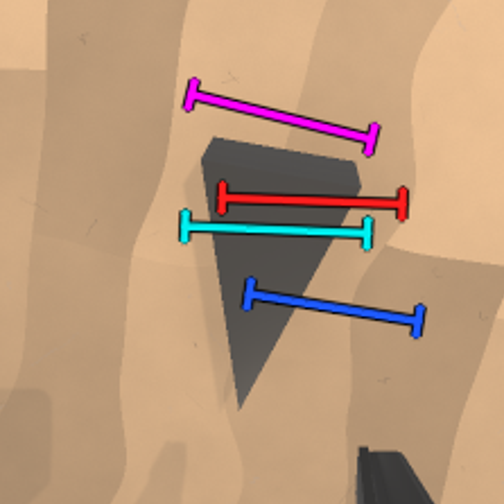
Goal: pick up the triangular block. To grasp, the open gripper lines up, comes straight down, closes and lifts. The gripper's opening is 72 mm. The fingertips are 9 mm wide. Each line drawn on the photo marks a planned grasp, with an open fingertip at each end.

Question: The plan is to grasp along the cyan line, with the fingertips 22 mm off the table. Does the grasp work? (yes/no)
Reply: yes
